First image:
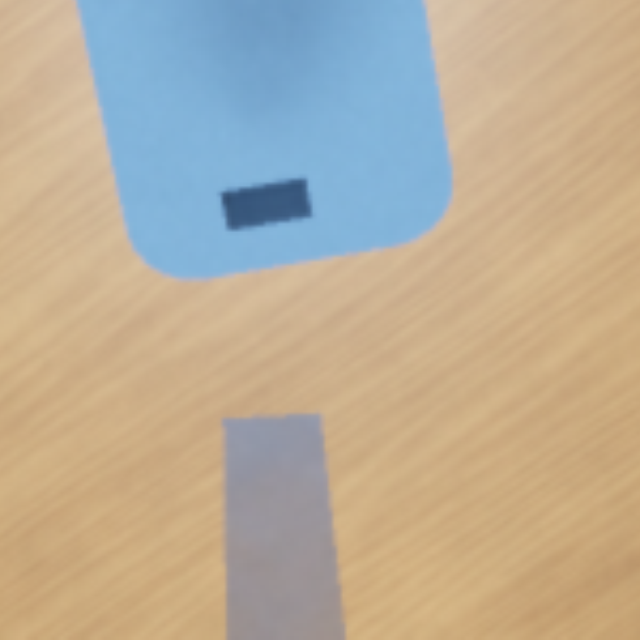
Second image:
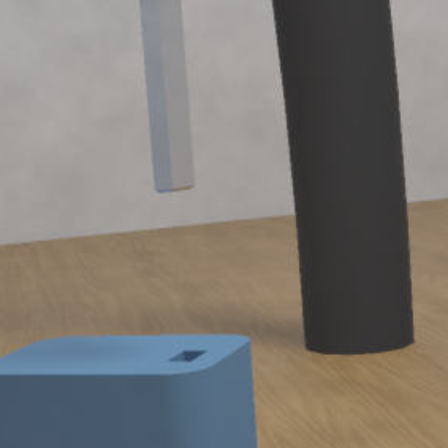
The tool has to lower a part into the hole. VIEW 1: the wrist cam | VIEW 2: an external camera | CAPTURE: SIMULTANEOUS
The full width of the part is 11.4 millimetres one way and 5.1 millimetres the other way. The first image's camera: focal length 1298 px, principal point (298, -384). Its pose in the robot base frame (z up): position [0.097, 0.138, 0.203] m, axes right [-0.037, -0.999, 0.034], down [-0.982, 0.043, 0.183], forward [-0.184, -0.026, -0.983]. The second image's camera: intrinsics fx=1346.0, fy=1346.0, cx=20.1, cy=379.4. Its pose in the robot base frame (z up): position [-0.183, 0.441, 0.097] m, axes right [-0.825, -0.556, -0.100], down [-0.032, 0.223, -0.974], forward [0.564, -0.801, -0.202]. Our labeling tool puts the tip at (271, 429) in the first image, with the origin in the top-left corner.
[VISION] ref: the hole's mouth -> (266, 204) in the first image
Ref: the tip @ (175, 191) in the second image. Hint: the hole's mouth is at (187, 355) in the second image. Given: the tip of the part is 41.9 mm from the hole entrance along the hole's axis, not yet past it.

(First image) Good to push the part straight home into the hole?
Not yet. Tilt the part's rear end 2 degrees left, pivoting on its tip. Twist it 9 degrees counterclockwise, as seen from its rear end. Then guide it straight in.
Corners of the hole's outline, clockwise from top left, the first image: (219, 192), (305, 177), (312, 216), (227, 231)
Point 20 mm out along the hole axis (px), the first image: (267, 298)
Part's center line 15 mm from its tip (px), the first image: (278, 540)
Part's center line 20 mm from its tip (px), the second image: (168, 109)
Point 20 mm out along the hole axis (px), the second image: (181, 278)
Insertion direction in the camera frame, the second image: [0.10, 0.97, 0.20]
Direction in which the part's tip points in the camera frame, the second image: [0.10, 0.98, 0.16]
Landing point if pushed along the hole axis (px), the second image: (188, 355)
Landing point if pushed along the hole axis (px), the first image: (268, 204)
